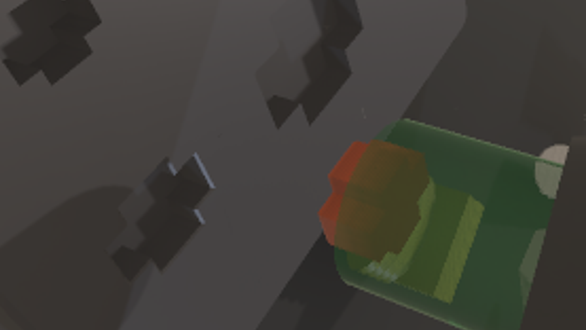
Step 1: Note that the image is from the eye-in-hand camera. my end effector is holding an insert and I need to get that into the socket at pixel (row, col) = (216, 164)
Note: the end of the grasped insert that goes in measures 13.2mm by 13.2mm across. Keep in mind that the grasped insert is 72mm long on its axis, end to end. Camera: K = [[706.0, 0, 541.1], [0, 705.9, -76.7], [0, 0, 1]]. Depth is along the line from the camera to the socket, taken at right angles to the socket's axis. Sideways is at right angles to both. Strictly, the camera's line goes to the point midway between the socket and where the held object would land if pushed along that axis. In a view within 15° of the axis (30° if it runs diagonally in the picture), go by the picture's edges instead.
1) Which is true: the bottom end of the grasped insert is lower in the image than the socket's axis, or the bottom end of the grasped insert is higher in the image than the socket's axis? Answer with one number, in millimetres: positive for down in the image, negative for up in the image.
-11.0

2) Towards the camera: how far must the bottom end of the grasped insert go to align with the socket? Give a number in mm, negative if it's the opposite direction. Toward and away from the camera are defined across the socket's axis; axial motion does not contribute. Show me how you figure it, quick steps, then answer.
Leading end at [349, 188], socket at [164, 216]
Gap along the axis ≈ 20.2 mm
Pushed straight in, it lands at [235, 149]
Its miss has a component of 32.6 px farther from the camera
Scale that way ≈ 4.56 px/mm
Offset = 32.6 / 4.56 = 7.1 mm
Final answer: 7.1

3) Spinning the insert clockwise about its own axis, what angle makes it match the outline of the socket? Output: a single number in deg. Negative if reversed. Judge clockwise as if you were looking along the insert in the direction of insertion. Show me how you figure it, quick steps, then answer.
Across its leading end, its midline runs from [322, 226] to [374, 153]
Matched to the socket, that would run from [322, 227] to [374, 152]
So it's rolled about 2° clockwise
Final answer: -2

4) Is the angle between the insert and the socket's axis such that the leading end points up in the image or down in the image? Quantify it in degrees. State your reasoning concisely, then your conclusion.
Leading end at [349, 188]
20 mm back along its center line: [478, 232]
If it were straight, that would be at [478, 232]
The difference has a component of 0.0 px up in the image
At about 8.4 px/mm, that's 0.0 / 8.4 = 0.0 mm
Its back end leans asin(0.0 / 20) = 0° that way
Final answer: 0 deg

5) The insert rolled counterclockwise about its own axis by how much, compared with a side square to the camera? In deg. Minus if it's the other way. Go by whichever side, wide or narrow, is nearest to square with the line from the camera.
-30
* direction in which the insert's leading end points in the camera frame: [-0.93, -0.16, 0.33]
